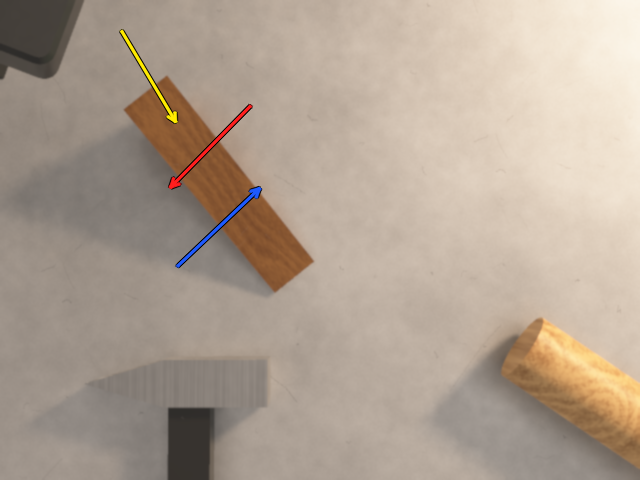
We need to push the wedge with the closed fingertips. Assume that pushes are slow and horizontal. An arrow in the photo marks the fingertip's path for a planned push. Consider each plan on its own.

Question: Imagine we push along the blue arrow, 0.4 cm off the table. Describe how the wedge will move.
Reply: It slides, and turns counterclockwise by about 40° (seen from above).

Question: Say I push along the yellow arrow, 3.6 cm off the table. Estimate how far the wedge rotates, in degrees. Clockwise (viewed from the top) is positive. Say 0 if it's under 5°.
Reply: 0

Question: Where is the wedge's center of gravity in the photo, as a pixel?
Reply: (205, 166)
